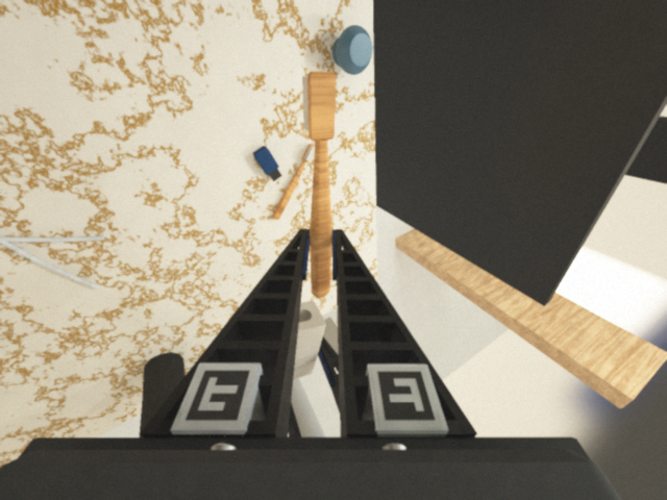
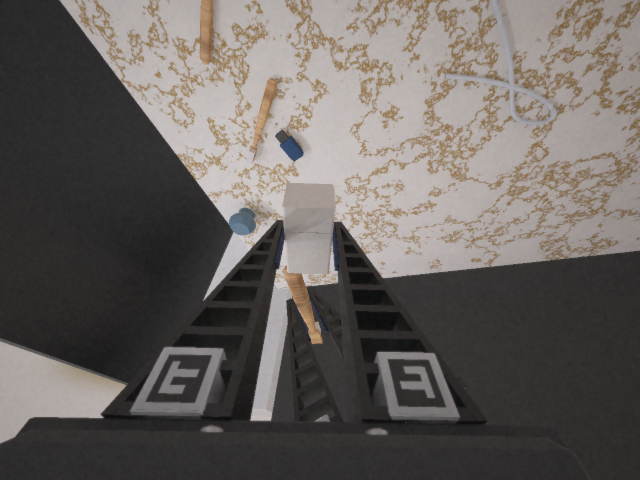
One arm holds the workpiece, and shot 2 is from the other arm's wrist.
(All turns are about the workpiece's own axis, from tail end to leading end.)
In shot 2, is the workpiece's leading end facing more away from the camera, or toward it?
Toward
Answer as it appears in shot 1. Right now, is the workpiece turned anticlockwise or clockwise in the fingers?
Anticlockwise
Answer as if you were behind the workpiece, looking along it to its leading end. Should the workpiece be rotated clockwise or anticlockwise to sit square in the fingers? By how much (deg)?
Clockwise, 24°
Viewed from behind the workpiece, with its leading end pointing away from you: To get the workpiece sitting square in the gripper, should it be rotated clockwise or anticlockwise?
Clockwise
